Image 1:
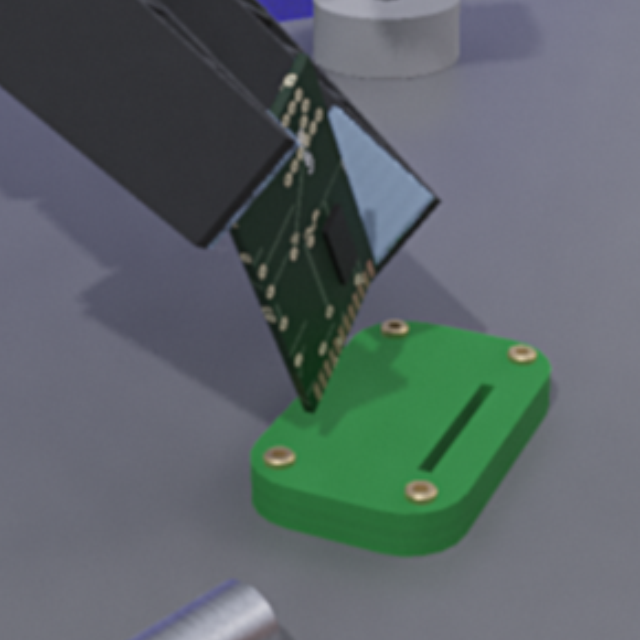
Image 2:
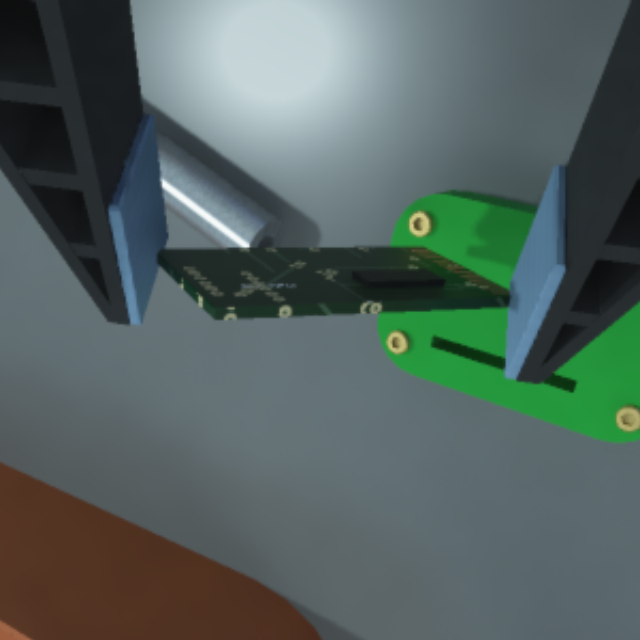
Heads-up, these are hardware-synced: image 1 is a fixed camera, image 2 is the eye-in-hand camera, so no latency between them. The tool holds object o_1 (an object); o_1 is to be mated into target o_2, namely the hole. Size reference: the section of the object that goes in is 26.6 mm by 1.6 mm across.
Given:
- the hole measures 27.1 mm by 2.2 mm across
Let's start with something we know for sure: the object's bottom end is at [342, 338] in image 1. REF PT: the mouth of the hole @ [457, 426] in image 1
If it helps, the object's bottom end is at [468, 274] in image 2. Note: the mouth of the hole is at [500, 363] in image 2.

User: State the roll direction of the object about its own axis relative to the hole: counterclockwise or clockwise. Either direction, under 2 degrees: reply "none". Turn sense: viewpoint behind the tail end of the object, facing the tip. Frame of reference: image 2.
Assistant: none
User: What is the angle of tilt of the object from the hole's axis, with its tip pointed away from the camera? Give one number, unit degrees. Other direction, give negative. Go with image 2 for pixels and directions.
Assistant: -23
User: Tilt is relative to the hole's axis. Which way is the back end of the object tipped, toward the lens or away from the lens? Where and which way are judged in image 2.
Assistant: Away from the lens
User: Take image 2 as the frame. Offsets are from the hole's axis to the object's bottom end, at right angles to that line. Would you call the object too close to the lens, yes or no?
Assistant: Yes
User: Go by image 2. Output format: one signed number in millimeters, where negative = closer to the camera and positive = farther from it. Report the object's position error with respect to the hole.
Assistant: -7.8
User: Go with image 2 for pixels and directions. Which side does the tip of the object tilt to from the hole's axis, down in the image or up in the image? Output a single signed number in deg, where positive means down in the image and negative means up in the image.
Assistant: 19
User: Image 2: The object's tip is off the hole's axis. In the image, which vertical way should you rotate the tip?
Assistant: Up
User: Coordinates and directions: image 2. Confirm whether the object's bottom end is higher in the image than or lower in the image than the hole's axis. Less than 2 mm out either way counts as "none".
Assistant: higher
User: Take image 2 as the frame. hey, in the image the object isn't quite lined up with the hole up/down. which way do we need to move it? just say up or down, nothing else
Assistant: down
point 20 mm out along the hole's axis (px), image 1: [461, 304]
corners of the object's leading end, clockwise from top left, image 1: [368, 265], [377, 267], [314, 414], [304, 412]
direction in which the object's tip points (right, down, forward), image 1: [0.26, 0.61, 0.75]
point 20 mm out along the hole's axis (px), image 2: [449, 393]
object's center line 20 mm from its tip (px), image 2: [357, 277]
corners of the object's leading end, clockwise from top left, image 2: [424, 246], [523, 296], [520, 307], [422, 255]
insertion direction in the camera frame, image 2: [0.61, -0.36, 0.70]
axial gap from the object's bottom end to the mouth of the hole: 13.0 mm
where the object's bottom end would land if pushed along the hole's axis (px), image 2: [502, 261]
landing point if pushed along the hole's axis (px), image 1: [342, 415]
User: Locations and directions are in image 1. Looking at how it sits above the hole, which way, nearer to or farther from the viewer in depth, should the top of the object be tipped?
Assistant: Away from the viewer
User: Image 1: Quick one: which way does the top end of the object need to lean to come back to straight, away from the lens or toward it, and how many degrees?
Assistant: Away from the lens, 28°
